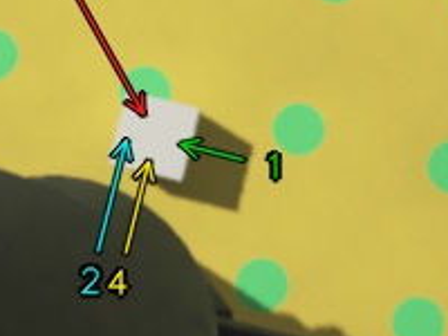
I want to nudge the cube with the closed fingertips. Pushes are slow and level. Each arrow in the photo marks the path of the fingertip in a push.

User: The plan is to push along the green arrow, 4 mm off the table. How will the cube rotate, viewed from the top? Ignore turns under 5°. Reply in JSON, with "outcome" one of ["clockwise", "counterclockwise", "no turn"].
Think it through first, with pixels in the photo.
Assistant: The push goes from (243, 159) to (180, 144).
In the photo, it goes mostly left.
The center of mass is at (156, 136).
The push's line passes through the center of mass.
Pushing left, through the center of mass, slides it with almost no turn.
Answer: {"outcome": "no turn"}
